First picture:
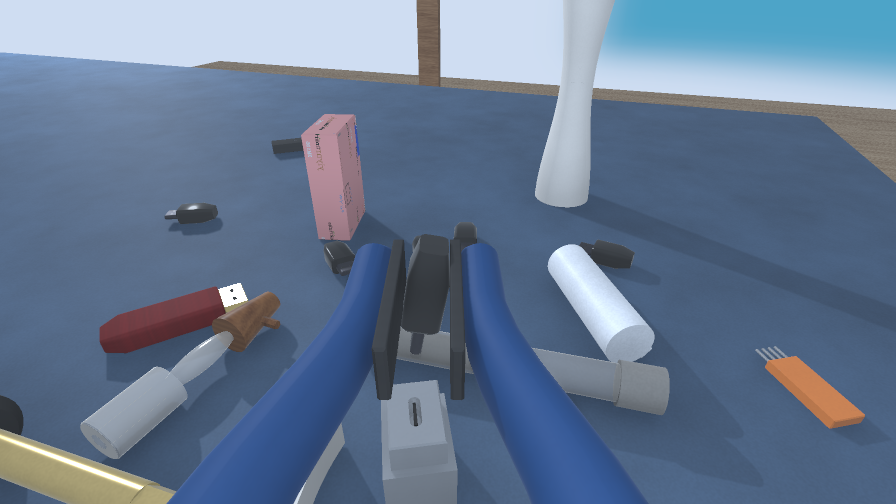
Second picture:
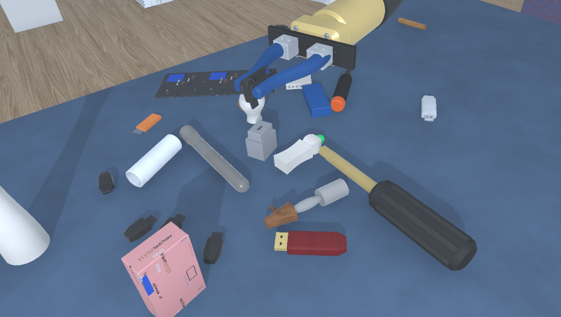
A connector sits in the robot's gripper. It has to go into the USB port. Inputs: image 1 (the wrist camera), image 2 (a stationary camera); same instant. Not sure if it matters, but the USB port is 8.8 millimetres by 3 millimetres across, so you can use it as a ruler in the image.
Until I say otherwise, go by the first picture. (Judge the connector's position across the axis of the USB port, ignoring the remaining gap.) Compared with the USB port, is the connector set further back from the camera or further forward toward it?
Further back
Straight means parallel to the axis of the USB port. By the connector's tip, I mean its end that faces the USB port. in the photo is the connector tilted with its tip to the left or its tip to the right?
left
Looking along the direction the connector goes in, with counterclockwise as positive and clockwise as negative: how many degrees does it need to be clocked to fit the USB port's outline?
8.1°
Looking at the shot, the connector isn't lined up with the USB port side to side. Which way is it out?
Right
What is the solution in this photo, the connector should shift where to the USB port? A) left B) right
A
